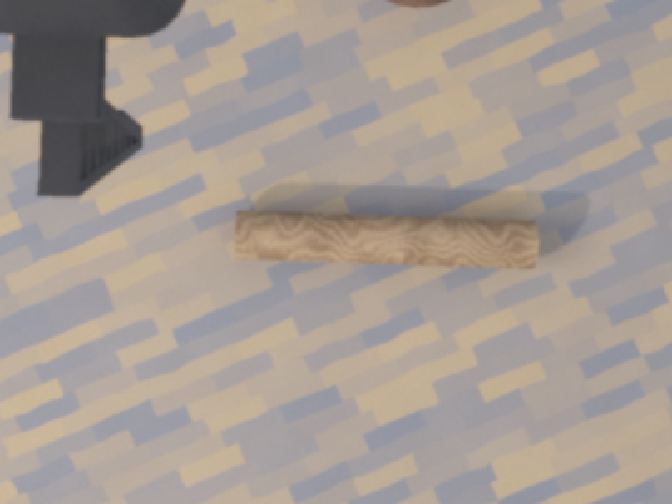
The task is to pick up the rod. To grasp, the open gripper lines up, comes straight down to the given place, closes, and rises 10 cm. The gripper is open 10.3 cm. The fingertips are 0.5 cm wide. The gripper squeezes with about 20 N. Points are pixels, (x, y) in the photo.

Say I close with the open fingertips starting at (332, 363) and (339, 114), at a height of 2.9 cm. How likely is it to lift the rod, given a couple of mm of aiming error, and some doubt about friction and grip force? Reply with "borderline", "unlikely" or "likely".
unlikely
